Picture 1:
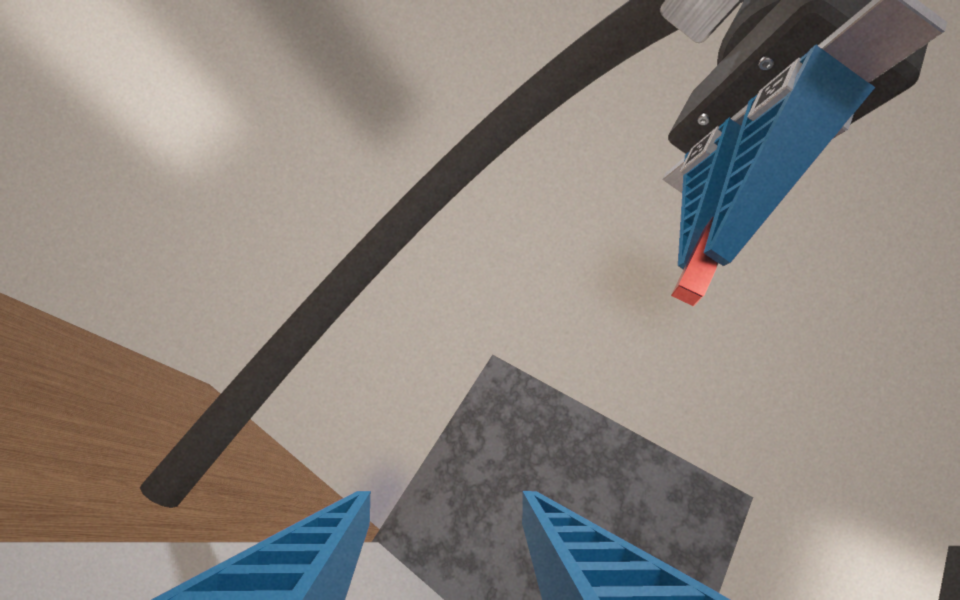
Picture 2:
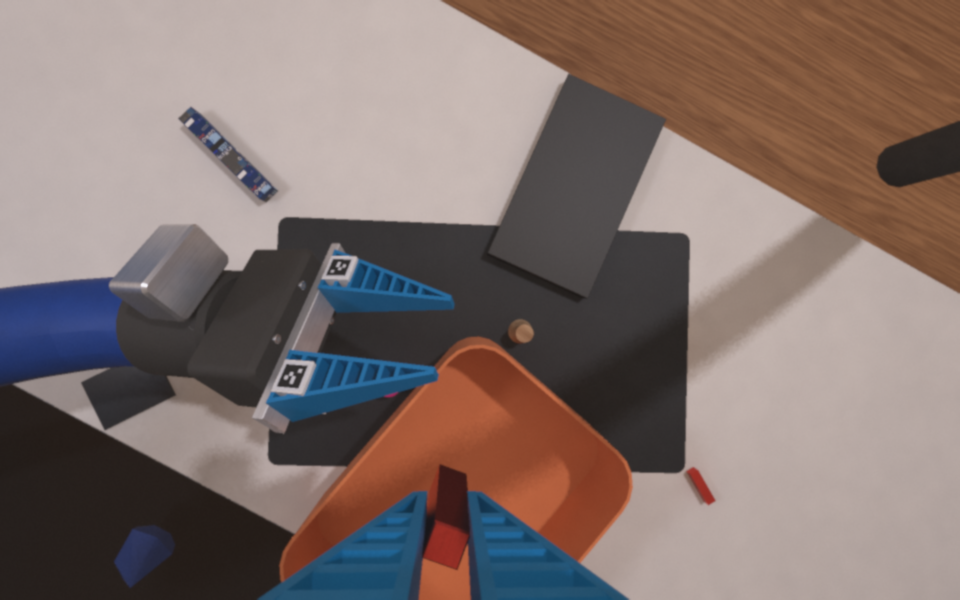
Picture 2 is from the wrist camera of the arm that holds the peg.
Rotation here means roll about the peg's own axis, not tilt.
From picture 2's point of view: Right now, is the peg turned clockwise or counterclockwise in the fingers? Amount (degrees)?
Clockwise, 19 deg
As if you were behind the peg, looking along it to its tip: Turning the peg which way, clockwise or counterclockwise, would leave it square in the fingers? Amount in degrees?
Counterclockwise, 19 deg
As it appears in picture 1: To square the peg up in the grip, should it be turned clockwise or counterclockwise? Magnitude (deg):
Clockwise, 19 deg
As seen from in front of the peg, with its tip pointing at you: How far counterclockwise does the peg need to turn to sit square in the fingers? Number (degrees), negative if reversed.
-19
